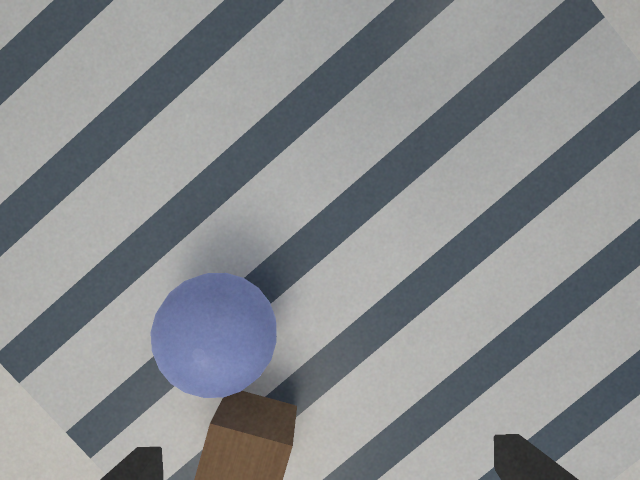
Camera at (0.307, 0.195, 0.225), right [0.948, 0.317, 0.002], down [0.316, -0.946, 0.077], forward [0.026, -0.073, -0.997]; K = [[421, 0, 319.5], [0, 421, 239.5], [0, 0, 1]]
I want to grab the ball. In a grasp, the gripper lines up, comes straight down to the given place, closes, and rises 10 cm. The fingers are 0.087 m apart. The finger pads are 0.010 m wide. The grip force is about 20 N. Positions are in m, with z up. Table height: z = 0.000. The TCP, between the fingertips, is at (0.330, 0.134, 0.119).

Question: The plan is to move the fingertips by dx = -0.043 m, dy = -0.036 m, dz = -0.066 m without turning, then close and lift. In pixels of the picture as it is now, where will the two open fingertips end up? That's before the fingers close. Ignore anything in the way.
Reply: (97, 415) and (303, 407)

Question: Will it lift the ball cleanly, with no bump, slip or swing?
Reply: No.
